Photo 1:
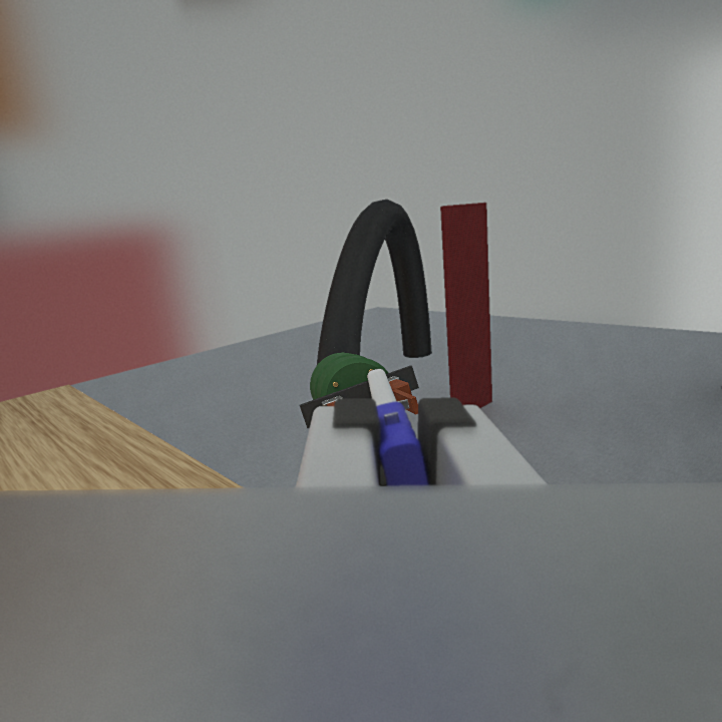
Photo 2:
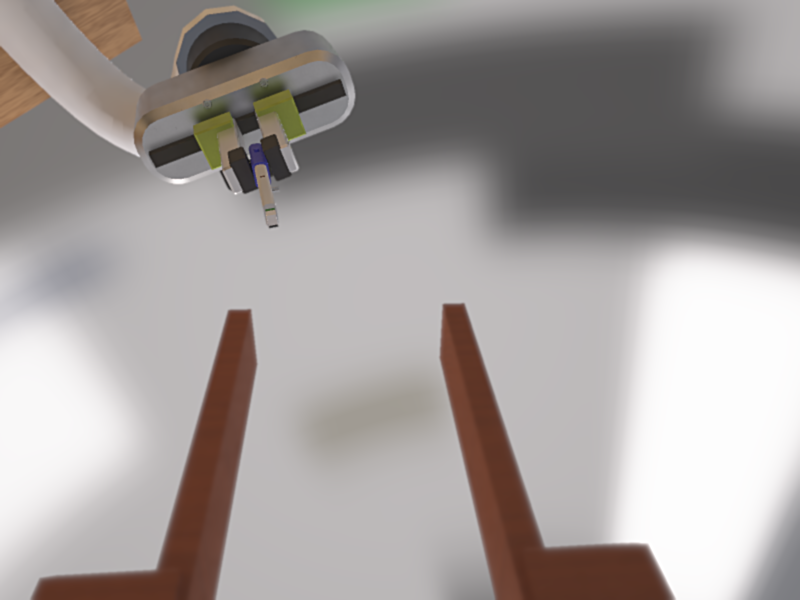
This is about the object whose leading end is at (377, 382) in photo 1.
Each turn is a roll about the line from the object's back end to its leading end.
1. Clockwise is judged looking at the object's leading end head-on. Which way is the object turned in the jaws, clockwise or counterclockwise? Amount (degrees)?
12° clockwise
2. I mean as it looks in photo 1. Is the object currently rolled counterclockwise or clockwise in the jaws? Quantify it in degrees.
12° counterclockwise
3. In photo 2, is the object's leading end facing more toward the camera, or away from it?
Toward
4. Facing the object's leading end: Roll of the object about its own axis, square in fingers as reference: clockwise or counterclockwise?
Clockwise
